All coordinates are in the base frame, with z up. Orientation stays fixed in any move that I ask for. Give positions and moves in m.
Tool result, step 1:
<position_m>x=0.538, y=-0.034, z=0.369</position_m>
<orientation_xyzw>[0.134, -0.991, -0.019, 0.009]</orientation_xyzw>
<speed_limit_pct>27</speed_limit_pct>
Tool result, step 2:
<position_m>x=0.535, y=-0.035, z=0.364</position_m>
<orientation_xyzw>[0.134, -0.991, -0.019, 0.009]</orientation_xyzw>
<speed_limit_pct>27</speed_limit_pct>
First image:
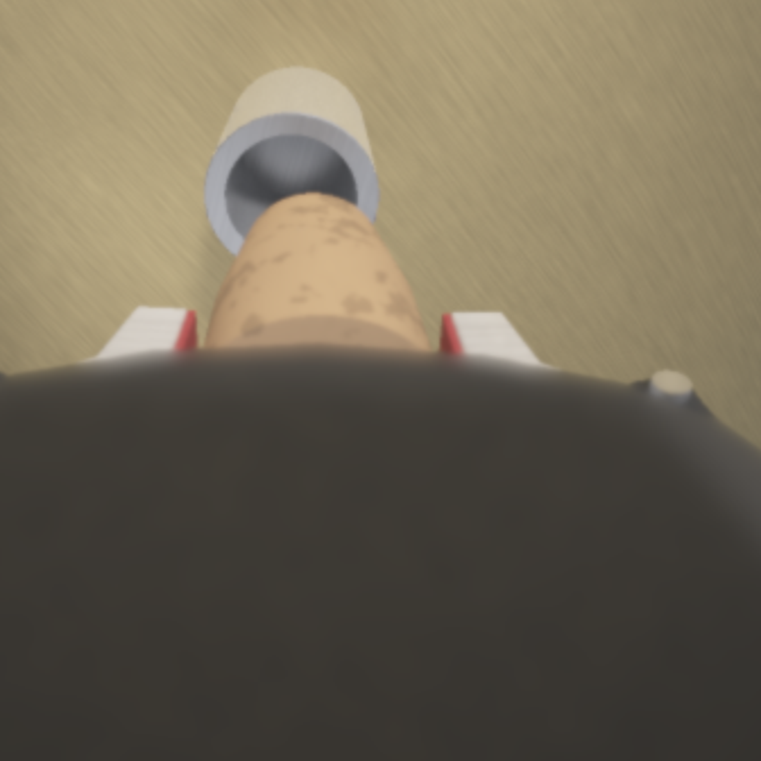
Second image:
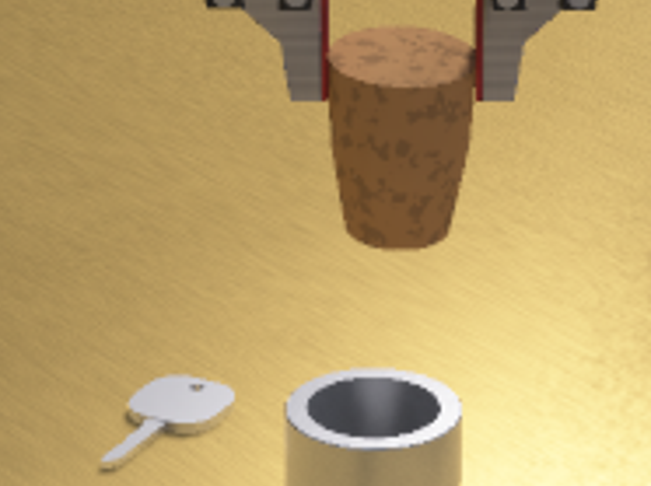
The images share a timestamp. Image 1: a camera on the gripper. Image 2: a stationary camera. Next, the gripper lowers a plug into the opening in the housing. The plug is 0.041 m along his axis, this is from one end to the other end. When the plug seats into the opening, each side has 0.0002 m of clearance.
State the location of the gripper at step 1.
x=0.538, y=-0.034, z=0.369
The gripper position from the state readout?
x=0.535, y=-0.035, z=0.364
